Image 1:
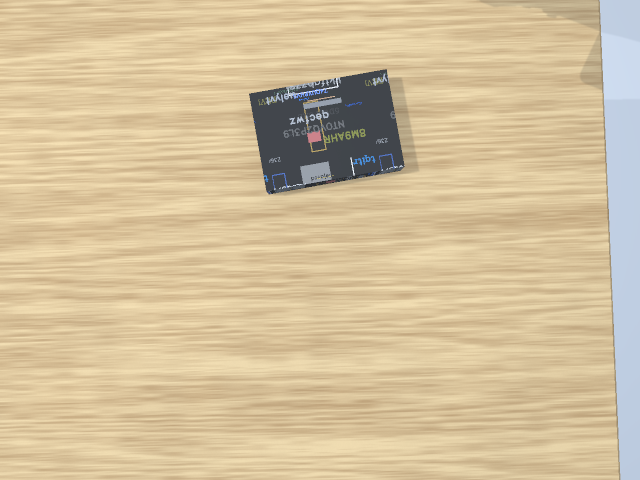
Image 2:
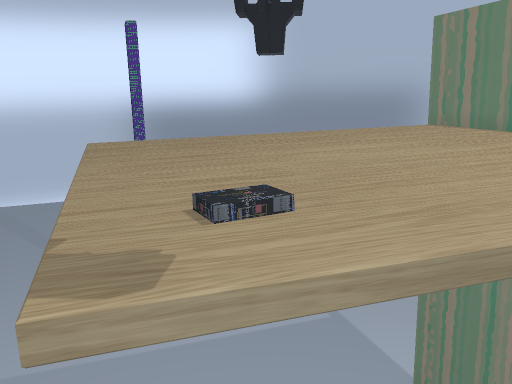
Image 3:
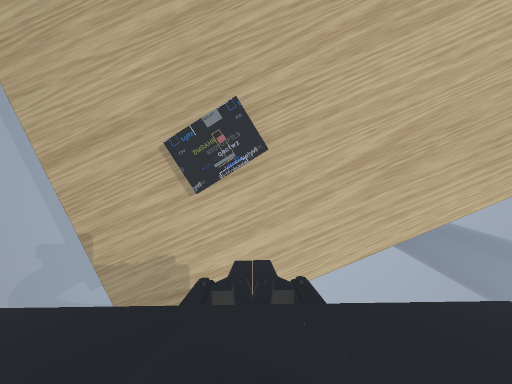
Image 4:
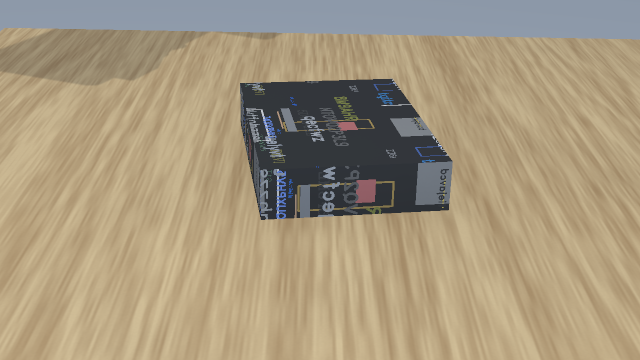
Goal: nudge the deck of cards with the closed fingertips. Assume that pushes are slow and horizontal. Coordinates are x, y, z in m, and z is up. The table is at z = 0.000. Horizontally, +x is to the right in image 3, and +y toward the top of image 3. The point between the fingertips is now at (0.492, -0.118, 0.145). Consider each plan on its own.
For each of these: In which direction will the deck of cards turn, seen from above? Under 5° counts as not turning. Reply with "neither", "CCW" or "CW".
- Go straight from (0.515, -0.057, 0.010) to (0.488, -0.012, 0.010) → CCW
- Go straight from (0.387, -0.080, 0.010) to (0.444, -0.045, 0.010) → neither
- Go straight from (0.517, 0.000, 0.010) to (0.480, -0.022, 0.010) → neither
